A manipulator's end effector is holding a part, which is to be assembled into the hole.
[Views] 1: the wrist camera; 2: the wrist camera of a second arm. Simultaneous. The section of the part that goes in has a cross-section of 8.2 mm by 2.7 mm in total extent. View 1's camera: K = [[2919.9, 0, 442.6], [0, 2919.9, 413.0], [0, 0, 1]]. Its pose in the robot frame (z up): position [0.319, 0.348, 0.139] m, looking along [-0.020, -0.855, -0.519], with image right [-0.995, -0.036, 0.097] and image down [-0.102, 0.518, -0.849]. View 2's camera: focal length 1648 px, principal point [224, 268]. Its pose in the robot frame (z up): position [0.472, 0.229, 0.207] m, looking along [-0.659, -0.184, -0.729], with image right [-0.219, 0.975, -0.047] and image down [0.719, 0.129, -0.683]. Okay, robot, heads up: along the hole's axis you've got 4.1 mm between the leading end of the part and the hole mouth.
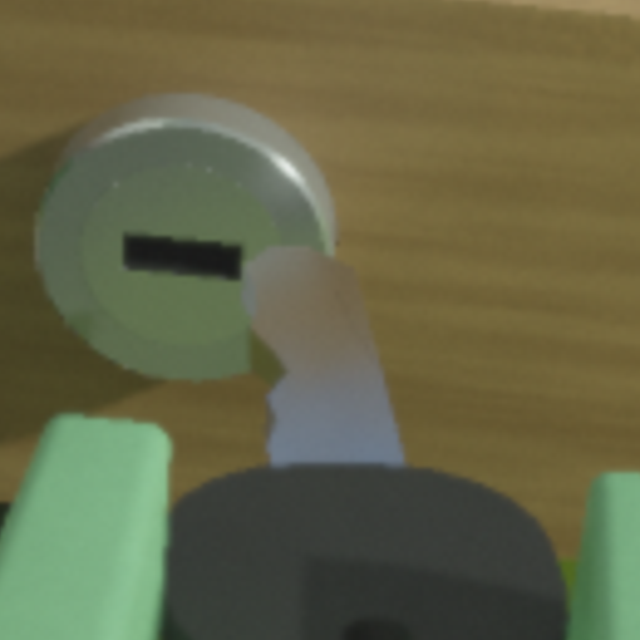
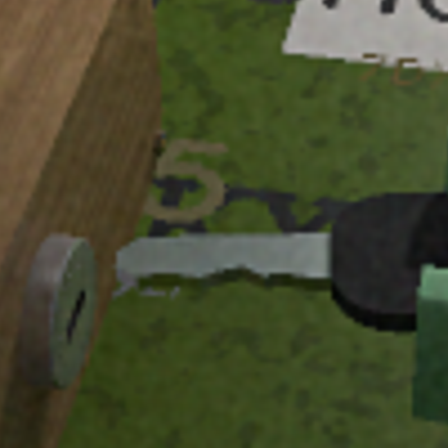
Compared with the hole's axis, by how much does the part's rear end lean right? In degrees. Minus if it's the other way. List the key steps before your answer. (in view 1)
Tip at [288, 263]
30 mm back along its center line: [339, 498]
If it were straight, that would be at [247, 503]
The difference has a component of 89.2 px right
At about 16.88 px/mm, that's 89.2 / 16.88 = 5.3 mm
Its rear end leans asin(5.3 / 30) = 10° that way, so its tip points left
So: +10
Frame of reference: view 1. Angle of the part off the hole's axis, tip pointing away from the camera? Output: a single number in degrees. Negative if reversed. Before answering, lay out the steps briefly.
Tip at [288, 263]
30 mm back along its center line: [339, 498]
If it were straight, that would be at [247, 503]
The difference has a component of 18.4 px closer to the camera
At about 14.13 px/mm, that's 18.4 / 14.13 = 1.3 mm
Its rear end leans asin(1.3 / 30) = 2° that way, so its tip points farther from the camera
So: +2
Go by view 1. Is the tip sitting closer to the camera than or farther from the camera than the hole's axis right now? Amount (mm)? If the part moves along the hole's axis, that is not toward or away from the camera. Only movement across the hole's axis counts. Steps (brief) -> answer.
View 1: tip at [288, 263], hole at [182, 256]
View 2: tip at [117, 265], hole at [75, 314]
Let g be the gap along the axis, d the offset away from view 1's camera, and s the offset to the right in view 1
s ≈ 7.2 mm
In view 1 it looks -1.2 mm out along the axis: 0.48 g + 0.87 d - 0.03 s = -1.2
In view 2 it looks 4.7 mm out along the axis: 0.96 g + 0.18 d + 0.19 s = 4.7
Solving: g = 4.1 mm, d = -3.4 mm
So: 3.4 mm closer
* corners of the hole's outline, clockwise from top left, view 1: [123, 232], [243, 244], [241, 281], [121, 268]
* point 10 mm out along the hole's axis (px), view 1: [165, 327]
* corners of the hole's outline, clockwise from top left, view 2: [82, 284], [85, 299], [68, 344], [65, 330]
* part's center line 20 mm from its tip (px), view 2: [262, 263]
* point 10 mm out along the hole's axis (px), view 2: [146, 324]
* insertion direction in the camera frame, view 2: [-0.97, -0.13, 0.18]
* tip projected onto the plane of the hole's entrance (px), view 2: [88, 261]
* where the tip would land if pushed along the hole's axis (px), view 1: [293, 235]
